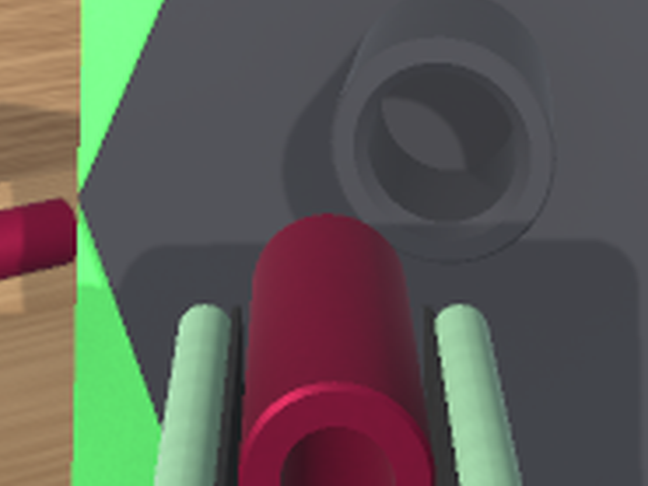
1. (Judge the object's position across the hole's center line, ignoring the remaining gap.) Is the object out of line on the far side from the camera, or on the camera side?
On the far side from the camera, 9.2 mm.
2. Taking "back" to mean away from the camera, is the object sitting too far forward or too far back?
too far back
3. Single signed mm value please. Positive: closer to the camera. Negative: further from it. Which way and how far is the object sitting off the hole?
-9.2
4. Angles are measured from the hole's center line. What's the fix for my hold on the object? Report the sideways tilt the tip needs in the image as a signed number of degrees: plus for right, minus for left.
8°
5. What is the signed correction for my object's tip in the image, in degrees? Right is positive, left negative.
8°
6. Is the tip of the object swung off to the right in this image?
No.
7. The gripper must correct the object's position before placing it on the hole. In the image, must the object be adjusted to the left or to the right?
To the right
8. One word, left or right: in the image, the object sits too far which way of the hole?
left
